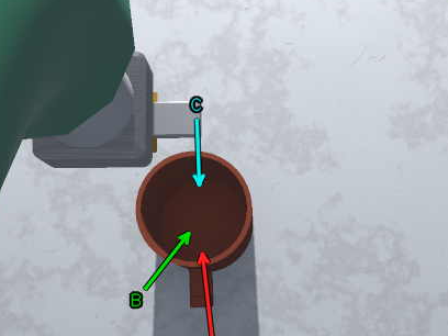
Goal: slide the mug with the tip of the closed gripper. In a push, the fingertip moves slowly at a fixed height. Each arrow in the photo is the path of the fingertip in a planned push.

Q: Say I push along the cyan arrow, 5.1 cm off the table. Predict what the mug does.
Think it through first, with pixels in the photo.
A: The push goes from [196, 119] to [199, 184].
In the photo, it goes mostly down.
The center of mass is at [201, 226].
The push's line passes through the center of mass.
Pushing down, through the center of mass, slides it with almost no turn.
Answer: It slides along with almost no turn.
